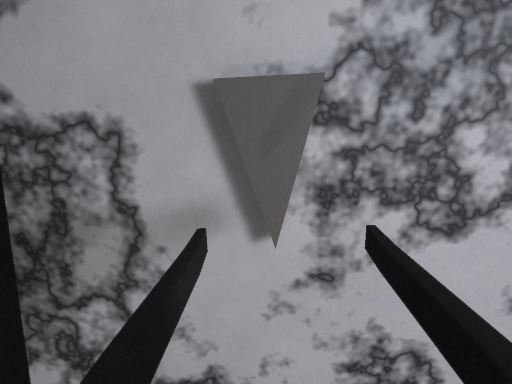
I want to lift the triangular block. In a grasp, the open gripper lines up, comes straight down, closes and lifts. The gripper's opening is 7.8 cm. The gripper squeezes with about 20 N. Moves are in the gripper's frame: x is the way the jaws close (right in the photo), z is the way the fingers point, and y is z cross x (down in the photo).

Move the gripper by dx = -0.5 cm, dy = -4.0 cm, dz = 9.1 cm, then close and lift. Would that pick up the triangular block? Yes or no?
Yes
